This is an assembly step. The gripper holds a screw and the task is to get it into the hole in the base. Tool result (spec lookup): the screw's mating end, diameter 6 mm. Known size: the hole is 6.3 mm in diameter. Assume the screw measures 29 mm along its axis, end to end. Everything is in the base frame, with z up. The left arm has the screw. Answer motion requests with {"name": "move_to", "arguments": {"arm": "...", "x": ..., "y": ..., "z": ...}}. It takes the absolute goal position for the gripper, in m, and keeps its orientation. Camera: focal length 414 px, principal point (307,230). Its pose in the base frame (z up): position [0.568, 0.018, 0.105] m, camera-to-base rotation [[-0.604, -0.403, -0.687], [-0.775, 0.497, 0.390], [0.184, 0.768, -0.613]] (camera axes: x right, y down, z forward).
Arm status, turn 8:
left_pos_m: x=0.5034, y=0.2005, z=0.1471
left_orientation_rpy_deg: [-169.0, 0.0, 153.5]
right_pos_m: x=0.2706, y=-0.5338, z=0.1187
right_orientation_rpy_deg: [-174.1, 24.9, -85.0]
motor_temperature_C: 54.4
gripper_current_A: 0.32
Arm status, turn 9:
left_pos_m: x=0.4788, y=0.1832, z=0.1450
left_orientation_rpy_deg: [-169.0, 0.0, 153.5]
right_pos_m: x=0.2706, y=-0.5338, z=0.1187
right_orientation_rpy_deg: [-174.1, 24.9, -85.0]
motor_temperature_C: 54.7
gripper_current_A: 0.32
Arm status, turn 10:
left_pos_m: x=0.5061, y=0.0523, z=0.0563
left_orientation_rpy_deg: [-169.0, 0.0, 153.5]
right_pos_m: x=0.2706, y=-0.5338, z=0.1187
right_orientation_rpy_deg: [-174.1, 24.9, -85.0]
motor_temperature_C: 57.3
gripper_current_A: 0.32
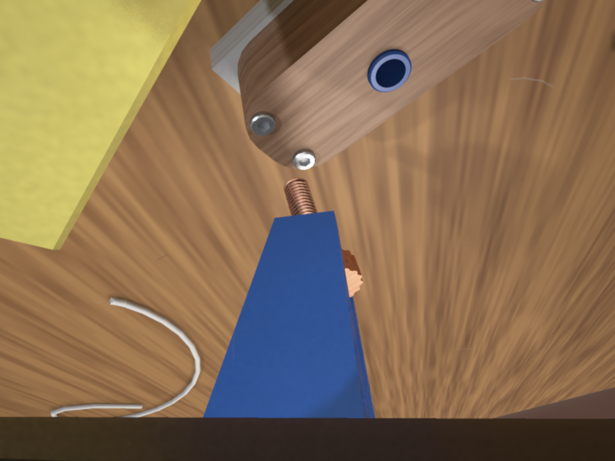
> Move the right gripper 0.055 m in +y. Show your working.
Now at x=0.2706, y=-0.5338, z=0.1187
Move by x=0.0000, y=0.0550, z=0.0000
x: 0.2706 + 0.0000 = 0.2706
y: -0.5338 + 0.0550 = -0.4788
z: 0.1187 + 0.0000 = 0.1187
Answer: {"name": "move_to", "arguments": {"arm": "right", "x": 0.2706, "y": -0.4788, "z": 0.1187}}
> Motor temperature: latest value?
57.3 C
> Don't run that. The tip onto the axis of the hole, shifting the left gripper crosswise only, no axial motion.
{"name": "move_to", "arguments": {"arm": "left", "x": 0.5120, "y": 0.0213, "z": 0.0563}}
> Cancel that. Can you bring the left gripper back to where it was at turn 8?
{"name": "move_to", "arguments": {"arm": "left", "x": 0.5034, "y": 0.2005, "z": 0.1471}}
